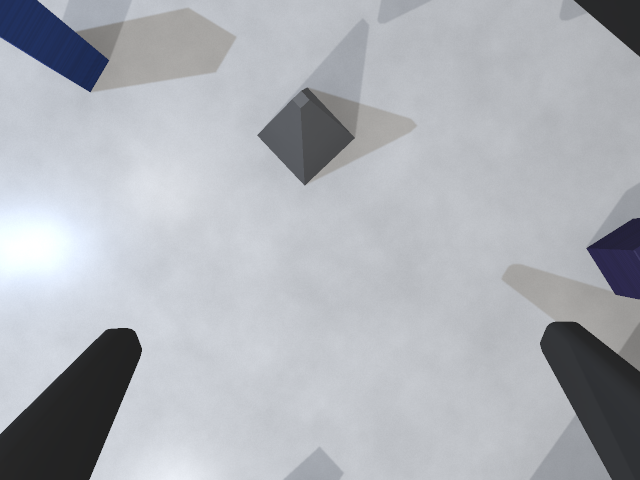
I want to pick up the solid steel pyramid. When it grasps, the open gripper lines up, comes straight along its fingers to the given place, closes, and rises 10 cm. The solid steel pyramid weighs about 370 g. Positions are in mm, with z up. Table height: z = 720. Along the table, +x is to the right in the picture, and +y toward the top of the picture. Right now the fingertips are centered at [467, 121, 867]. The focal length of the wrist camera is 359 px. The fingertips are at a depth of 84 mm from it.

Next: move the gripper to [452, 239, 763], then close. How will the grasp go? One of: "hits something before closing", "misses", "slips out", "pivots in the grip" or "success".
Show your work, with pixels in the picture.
Open fingertips: [209, 55] and [391, 52]
Their height above the table: 43 mm
Way in: clear.
Between the pads: nothing. They close 8 mm to the side of it.
Answer: misses

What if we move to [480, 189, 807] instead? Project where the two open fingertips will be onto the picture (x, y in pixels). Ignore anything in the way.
[245, 126] and [481, 123]

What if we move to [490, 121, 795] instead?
[275, 292] and [492, 289]

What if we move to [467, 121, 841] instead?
[181, 315] and [490, 310]

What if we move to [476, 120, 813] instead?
[232, 299] and [477, 296]

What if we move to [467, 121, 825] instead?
[199, 306] and [468, 301]

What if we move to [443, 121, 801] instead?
[161, 294] and [387, 291]

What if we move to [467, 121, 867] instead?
[139, 341] and [543, 334]
